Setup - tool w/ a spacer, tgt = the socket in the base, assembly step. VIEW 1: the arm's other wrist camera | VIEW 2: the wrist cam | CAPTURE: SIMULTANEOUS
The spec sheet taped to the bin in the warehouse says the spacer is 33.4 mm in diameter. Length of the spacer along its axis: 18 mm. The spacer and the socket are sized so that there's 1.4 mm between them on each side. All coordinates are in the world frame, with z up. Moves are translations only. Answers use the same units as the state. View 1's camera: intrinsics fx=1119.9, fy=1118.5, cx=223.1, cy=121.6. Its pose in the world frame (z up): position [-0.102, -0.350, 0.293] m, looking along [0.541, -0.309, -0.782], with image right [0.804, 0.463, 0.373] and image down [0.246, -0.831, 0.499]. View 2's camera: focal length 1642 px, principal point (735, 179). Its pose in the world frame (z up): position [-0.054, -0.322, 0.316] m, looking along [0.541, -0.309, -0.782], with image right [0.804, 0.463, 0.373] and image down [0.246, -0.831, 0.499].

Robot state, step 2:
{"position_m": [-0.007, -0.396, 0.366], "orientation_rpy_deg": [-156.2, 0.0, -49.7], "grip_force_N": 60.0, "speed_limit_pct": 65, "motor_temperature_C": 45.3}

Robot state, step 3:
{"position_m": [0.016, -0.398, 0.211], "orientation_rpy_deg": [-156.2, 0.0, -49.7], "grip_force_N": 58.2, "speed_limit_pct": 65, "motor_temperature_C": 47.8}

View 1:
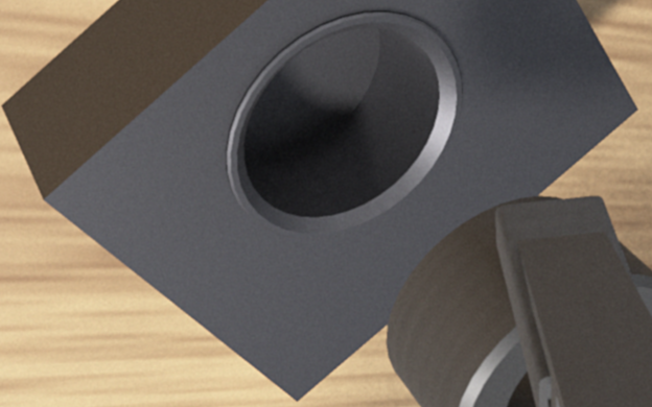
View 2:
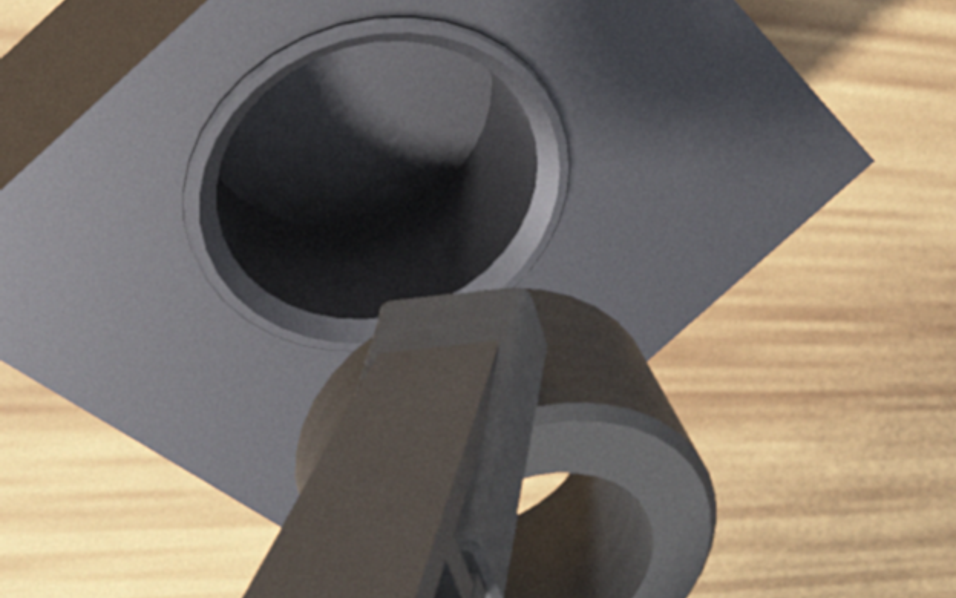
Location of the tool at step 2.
[-0.007, -0.396, 0.366]
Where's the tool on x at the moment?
0.016
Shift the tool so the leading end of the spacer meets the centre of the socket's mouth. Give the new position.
[0.016, -0.397, 0.168]
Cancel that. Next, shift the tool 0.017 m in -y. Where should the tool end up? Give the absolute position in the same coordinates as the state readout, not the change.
[0.016, -0.415, 0.211]
